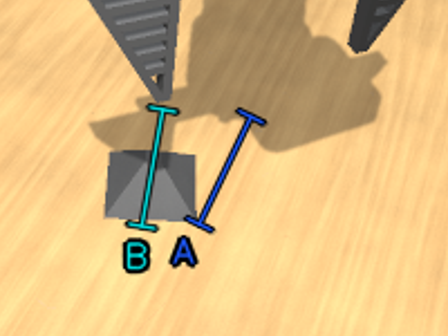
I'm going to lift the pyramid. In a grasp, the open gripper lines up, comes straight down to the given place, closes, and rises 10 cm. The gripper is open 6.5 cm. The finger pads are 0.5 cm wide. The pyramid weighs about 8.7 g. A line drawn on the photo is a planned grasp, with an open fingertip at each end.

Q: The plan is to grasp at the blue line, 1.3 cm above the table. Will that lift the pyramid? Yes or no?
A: No
